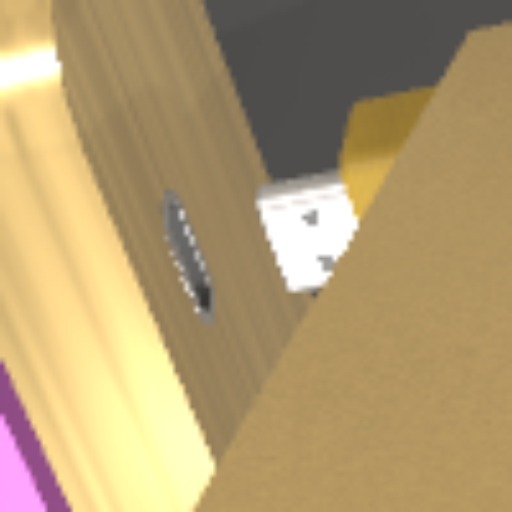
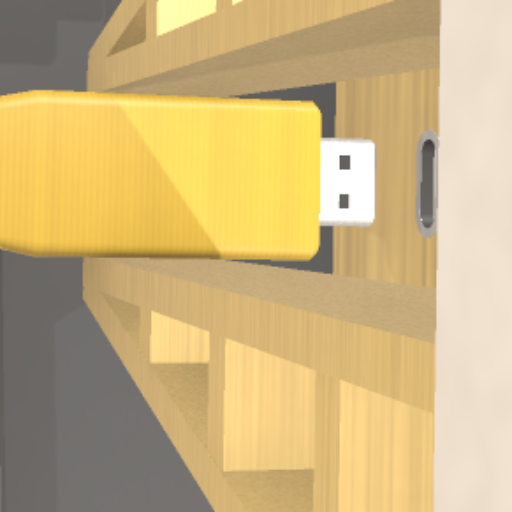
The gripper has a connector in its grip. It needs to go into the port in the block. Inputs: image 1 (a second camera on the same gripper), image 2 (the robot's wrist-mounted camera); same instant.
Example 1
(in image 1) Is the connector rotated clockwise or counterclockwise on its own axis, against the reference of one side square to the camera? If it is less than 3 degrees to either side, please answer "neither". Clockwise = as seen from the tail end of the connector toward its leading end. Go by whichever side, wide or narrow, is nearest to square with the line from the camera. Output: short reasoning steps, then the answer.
Across its leading end, its midline runs from [255, 190] to [292, 288]
Square to the camera, that would run from [263, 179] to [285, 301]
So it's rolled about 33° counterclockwise
So: Counterclockwise
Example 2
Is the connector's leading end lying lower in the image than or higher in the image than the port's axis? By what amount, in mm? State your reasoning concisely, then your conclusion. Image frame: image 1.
Leading end at [274, 240], port at [189, 257]
Gap along the axis ≈ 6.1 mm
Pushed straight in, it lands at [188, 257]
Its miss has a component of 0.2 px toward the top of the picture
Scale that way ≈ 15.0 px/mm
Offset = 0.2 / 15.0 = 0.0 mm
So: 0.0 mm
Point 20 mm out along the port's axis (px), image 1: [474, 199]
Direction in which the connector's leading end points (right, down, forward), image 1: [-0.97, 0.21, 0.13]
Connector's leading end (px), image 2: [370, 182]
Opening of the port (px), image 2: [428, 183]
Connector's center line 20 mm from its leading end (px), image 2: [171, 177]
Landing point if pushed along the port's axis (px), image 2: [428, 184]
